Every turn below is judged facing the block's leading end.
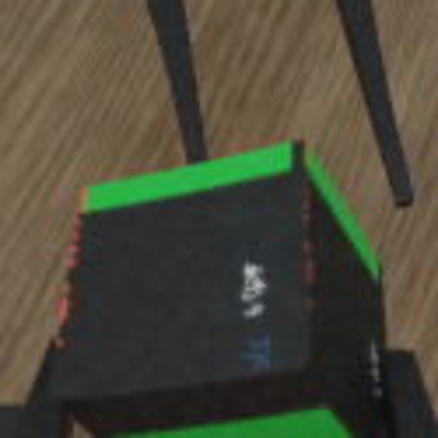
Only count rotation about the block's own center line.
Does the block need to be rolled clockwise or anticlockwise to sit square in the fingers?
Anticlockwise

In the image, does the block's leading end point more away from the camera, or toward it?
Away
